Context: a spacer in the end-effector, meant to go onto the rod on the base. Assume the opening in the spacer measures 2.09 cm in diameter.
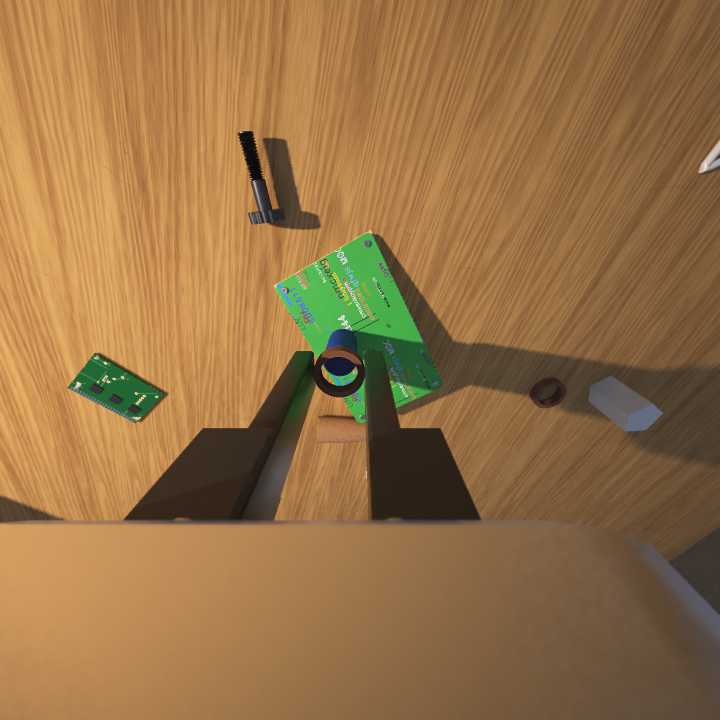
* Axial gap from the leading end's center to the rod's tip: 1.1 mm

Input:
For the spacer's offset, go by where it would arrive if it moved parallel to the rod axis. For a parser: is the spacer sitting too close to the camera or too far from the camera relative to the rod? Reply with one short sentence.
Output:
It is too far from the camera.

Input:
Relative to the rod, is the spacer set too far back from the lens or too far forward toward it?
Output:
Too far back from the lens, 4.0 mm.
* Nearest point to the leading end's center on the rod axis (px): (339, 362)
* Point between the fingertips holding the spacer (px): (339, 369)

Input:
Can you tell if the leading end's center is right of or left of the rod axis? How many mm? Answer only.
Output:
Right, 1.0 mm

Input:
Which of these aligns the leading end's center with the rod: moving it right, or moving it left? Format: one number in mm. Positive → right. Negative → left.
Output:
-1.0
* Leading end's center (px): (339, 369)
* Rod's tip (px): (339, 361)

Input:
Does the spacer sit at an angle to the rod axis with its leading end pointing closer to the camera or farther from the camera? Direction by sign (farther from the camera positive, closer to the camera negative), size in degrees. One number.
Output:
0

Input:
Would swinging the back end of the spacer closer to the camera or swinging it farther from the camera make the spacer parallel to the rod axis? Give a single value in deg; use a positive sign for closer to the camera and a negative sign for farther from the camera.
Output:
0
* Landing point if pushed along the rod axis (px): (340, 368)
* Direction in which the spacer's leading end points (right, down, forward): [0.00, -0.36, 0.93]
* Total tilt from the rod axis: 0°
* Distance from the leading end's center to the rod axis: 4.1 mm
